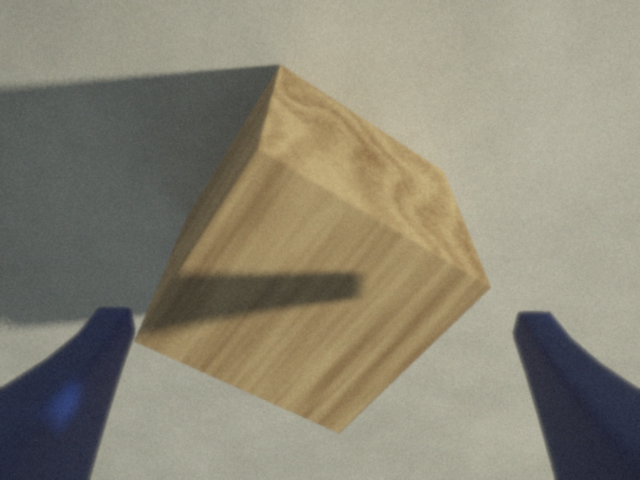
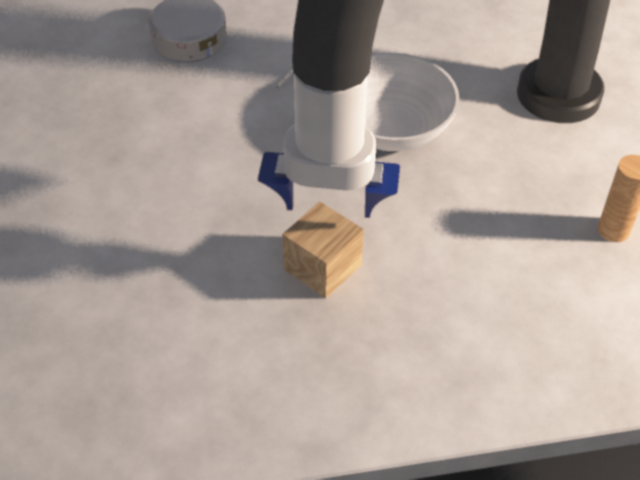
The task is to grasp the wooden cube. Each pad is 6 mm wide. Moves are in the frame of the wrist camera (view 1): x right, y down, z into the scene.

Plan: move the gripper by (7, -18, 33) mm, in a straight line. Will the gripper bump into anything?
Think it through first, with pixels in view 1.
Path of the gripper's tip: (323, 321) to (355, 220)
Height above the table: 65 mm to 28 mm
After 15 mm, a finger hits the wooden cube at (171, 284).
Answer: Yes.
